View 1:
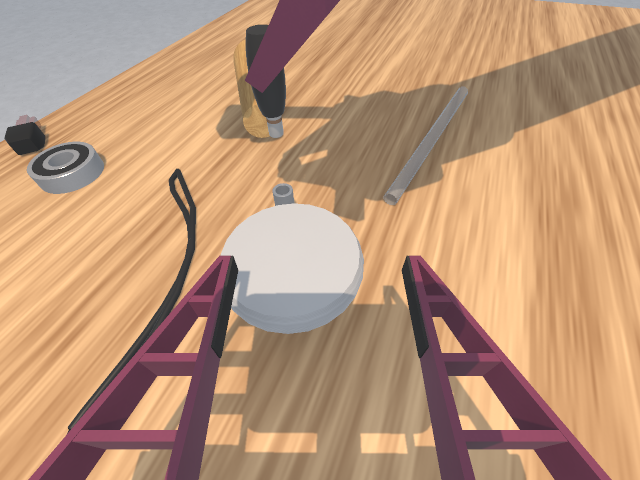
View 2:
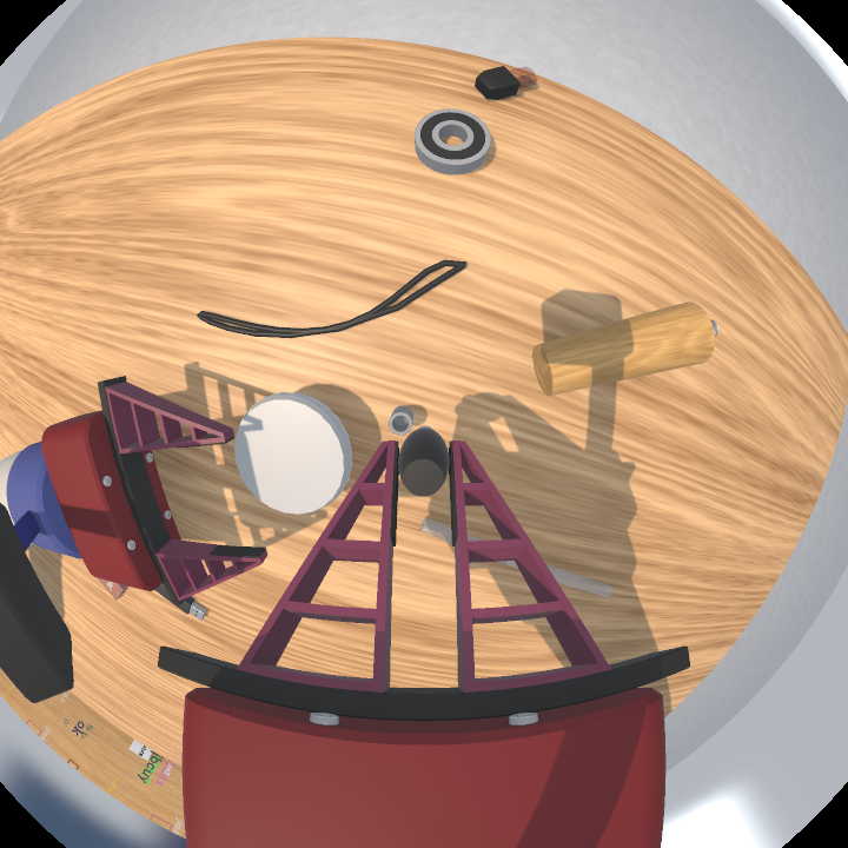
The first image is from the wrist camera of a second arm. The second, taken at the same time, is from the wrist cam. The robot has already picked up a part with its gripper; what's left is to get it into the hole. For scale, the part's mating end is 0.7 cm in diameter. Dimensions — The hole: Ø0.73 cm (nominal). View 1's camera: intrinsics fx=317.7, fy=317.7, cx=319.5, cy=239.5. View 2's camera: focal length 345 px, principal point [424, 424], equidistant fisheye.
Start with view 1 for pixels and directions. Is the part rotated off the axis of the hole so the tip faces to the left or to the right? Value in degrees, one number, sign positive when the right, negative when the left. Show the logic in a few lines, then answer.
Tip at [276, 133]
30 mm back along its center line: [265, 68]
If it were straight, that would be at [266, 67]
The difference has a component of 0.8 px to the left
At about 2.5 px/mm, that's 0.8 / 2.5 = 0.3 mm
Its rear end leans asin(0.3 / 30) = 1° that way, so its tip points to the right
=> 1

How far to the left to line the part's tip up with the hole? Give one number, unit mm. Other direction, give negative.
1.2

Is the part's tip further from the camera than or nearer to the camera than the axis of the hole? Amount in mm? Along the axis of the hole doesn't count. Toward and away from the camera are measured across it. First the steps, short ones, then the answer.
View 1: tip at [276, 133], hole at [282, 189]
View 2: tip at [425, 434], hole at [400, 423]
Let g be the gap along the axis, d the offset away from view 1's camera, and s the offset to the right in view 1
s ≈ 1.2 mm
In view 1 it looks 26.3 mm out along the axis: 0.75 g + 0.66 d = 26.3
In view 2 it looks 9.9 mm across the axis (right is positive): 0.84 d + 0.54 s = 9.9
Solving: g = 25.4 mm, d = 11.0 mm
=> Further, 11.0 mm
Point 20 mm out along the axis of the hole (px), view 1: [277, 157]
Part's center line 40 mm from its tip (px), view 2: [423, 473]
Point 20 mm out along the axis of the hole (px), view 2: [397, 435]
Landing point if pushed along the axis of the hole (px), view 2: [425, 420]
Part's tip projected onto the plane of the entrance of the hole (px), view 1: [282, 175]

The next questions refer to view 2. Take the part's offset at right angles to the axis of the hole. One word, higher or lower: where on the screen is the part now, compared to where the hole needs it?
higher

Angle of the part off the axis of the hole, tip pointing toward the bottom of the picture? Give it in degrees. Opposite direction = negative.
0
